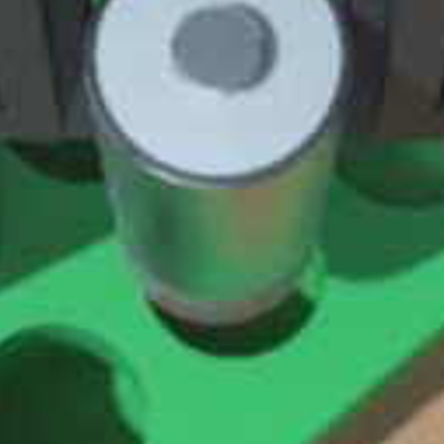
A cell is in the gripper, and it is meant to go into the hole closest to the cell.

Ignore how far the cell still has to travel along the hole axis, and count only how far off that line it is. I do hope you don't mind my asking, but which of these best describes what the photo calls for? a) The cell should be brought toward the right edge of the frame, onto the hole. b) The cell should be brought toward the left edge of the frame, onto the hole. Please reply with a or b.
a
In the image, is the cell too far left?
Yes
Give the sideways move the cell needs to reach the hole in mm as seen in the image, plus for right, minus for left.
+1.2 mm
